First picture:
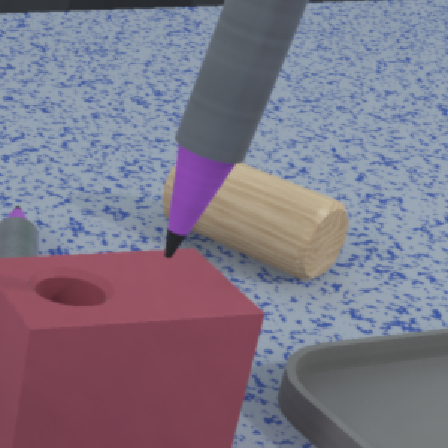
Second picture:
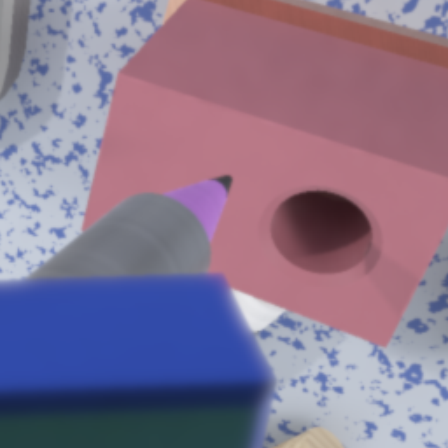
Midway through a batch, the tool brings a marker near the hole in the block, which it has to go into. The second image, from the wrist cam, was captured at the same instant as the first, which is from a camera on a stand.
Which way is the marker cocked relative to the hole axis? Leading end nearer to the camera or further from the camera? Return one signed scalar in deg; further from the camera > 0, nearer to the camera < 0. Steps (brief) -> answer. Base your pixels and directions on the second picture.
Leading end at (227, 179)
30 mm back along its center line: (144, 257)
If it were straight, that would be at (173, 280)
The difference has a component of 8.2 px nearer to the camera
At about 6.13 px/mm, that's 8.2 / 6.13 = 1.3 mm
Its back end leans asin(1.3 / 30) = 2° that way, so its leading end points further from the camera
Answer: 2
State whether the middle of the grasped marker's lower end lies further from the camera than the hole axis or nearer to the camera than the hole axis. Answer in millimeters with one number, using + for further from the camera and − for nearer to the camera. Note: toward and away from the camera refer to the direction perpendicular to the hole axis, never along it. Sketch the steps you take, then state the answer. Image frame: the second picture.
The second picture: leading end at (227, 179), hole at (318, 237)
The first picture: leading end at (167, 256), hole at (71, 286)
Let g be the gap along the axis, d the offset away from the second picture's camera, and s the offset to the right in the second picture
s ≈ -16.3 mm
In the second picture it looks -4.7 mm out along the axis: 0.52 g + 0.85 d + 0.08 s = -4.7
In the first picture it looks 9.6 mm out along the axis: 0.9 g + 0.39 d - 0.18 s = 9.6
Solving: g = 12.4 mm, d = -11.6 mm
Answer: -11.6
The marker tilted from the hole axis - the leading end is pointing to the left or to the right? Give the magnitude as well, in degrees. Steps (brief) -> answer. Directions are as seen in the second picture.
Leading end at (227, 179)
30 mm back along its center line: (144, 257)
If it were straight, that would be at (173, 280)
The difference has a component of 35.6 px to the left
At about 7.77 px/mm, that's 35.6 / 7.77 = 4.6 mm
Its back end leans asin(4.6 / 30) = 9° that way, so its leading end points to the right
Answer: right, 9°
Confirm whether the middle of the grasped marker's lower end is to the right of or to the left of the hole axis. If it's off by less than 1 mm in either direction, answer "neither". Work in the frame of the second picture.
left
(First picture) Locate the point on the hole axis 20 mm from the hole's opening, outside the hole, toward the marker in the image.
(84, 205)
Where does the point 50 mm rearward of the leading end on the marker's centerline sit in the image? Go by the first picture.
(252, 37)
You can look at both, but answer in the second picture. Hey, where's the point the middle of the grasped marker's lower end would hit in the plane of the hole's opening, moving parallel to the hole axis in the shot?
(245, 146)
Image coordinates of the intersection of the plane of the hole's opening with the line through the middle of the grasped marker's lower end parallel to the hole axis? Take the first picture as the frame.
(157, 306)
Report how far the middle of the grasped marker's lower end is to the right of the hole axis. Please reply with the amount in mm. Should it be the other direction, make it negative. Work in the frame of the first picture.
19.7
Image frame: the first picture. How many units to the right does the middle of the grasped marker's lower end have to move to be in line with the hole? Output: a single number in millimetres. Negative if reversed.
-19.7
